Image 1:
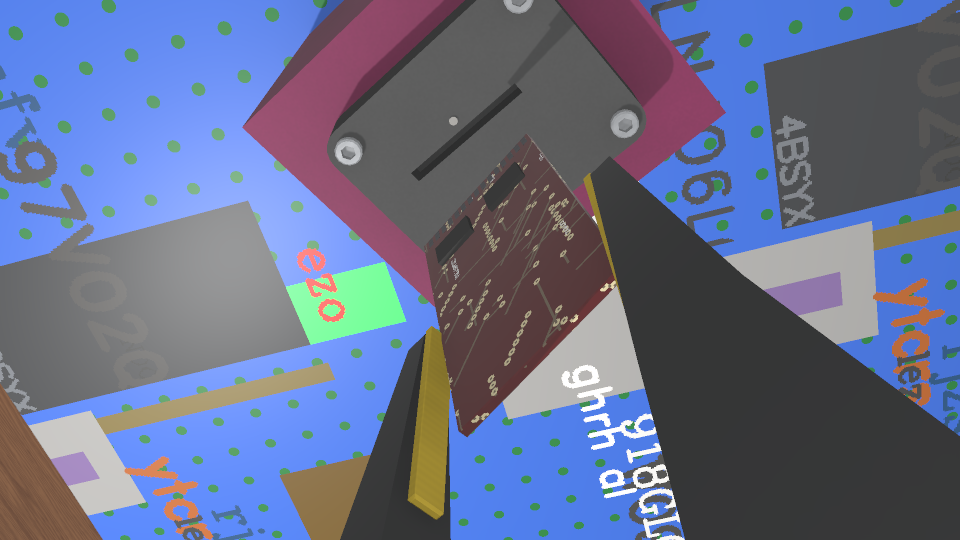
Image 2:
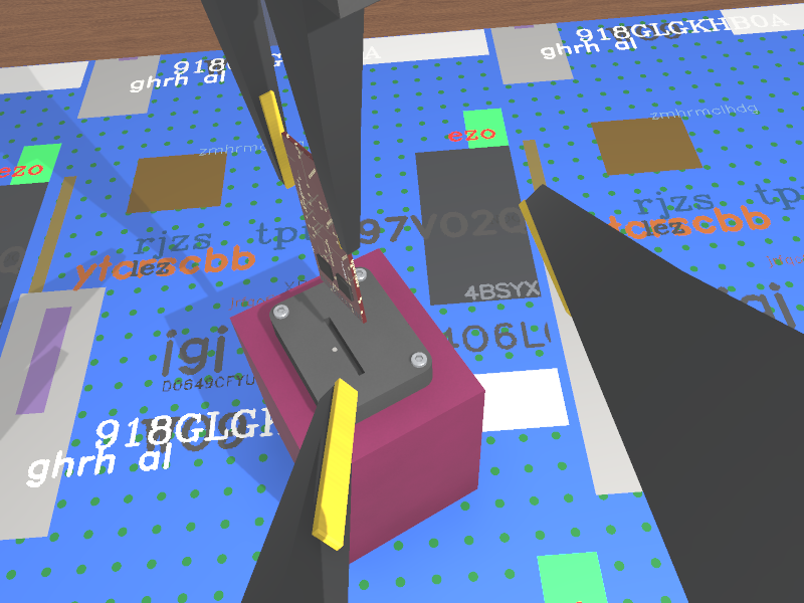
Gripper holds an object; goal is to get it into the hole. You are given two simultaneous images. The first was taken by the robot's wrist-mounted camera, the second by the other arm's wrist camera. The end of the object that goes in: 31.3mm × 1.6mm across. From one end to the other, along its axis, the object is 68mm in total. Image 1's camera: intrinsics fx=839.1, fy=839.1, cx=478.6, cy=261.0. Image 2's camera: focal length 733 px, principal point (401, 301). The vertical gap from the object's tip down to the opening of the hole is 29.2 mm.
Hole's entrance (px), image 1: (465, 133)
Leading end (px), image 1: (477, 193)
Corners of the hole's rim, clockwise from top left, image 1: (411, 173), (514, 83), (522, 92), (419, 181)
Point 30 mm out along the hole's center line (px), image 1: (466, 181)
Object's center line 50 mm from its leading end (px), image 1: (518, 294)
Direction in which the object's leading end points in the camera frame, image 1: [-0.13, -0.38, 0.92]
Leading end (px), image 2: (343, 300)
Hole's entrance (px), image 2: (343, 345)
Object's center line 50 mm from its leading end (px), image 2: (317, 197)
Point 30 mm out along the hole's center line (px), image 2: (334, 302)
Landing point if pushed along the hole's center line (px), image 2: (351, 342)
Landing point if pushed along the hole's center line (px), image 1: (474, 144)

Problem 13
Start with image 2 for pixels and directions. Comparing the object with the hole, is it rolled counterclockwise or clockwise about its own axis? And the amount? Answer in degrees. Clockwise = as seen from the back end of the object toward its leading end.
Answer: Counterclockwise, 6°

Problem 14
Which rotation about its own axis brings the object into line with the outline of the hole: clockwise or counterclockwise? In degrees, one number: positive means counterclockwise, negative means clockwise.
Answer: -6

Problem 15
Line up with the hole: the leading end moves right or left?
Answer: Left

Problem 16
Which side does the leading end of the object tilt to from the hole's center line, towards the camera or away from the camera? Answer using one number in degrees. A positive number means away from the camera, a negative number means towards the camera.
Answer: -8

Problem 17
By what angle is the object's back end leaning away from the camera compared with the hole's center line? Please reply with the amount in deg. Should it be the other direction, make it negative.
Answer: 8

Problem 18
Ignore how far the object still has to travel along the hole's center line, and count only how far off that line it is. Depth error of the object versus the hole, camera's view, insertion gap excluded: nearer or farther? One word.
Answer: farther
